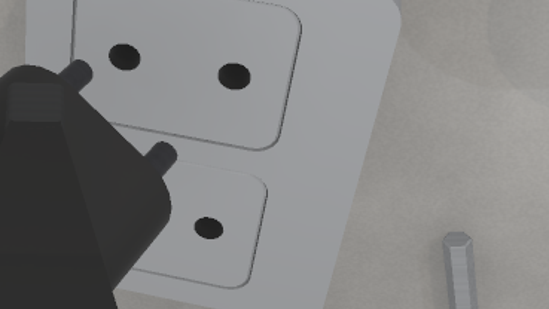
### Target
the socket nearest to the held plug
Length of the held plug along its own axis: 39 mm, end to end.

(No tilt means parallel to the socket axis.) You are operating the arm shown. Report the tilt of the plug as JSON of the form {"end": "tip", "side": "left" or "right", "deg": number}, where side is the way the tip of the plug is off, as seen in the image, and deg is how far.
{"end": "tip", "side": "right", "deg": 17.9}
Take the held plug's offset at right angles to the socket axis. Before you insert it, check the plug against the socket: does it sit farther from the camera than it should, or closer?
Farther
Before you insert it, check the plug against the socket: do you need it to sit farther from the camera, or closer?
Closer
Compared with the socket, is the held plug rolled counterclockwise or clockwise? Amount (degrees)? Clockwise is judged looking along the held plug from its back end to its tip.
29.6° clockwise
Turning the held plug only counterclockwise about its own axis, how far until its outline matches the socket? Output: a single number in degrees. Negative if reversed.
+29.6
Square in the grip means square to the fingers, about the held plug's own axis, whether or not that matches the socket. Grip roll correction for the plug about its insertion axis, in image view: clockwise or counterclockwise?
counterclockwise
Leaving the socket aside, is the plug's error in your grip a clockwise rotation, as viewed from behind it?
Yes
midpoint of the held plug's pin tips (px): (124, 110)
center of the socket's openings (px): (179, 66)
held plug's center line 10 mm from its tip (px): (93, 141)
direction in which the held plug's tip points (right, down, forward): [0.51, -0.48, 0.71]
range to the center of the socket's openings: 18.1 cm
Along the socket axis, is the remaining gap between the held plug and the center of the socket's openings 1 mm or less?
no
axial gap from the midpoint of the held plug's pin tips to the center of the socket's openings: 13 mm
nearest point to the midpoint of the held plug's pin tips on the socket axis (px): (166, 111)
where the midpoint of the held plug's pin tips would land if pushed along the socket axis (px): (139, 66)
